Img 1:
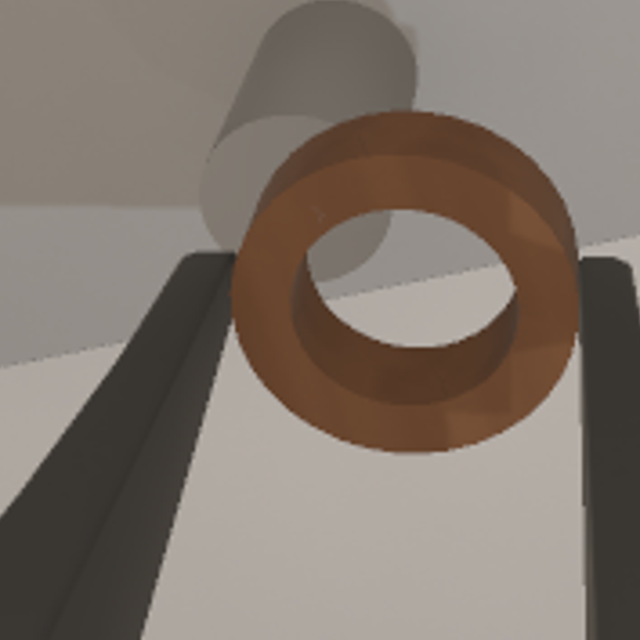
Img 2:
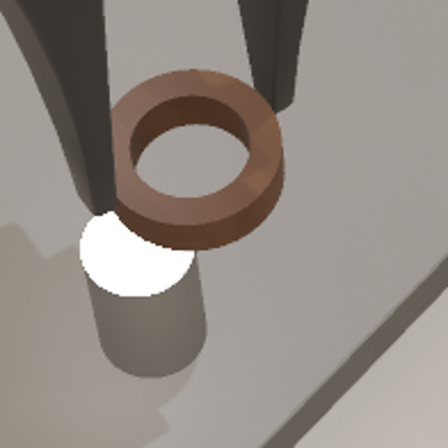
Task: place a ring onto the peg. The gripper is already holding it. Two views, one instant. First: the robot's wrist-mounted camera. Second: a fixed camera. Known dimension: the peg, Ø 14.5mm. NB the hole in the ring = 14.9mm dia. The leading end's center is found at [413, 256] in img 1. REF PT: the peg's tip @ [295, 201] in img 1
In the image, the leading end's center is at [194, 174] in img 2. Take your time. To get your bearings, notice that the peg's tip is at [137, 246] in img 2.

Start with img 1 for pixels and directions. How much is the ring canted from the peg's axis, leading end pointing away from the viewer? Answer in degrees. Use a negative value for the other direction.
1
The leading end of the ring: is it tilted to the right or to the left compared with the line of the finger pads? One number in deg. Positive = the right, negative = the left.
0
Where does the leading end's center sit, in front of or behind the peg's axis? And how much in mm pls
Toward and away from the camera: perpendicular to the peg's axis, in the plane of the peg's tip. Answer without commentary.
In front, 2.7 mm
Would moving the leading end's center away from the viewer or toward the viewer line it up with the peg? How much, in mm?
Away, 2.7 mm
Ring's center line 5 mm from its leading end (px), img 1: [406, 299]
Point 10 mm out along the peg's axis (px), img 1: [269, 280]
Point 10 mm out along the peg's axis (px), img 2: [130, 203]
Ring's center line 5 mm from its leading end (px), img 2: [190, 151]
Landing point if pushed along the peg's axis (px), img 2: [199, 207]
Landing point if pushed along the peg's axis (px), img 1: [423, 198]
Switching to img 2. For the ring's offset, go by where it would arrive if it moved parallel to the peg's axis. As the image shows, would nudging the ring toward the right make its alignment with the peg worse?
Yes
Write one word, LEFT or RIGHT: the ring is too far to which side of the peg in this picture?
RIGHT
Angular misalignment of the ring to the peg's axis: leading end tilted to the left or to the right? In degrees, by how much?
Right, 1 degree
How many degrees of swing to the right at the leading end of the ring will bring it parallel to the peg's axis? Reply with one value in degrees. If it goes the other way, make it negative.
-1
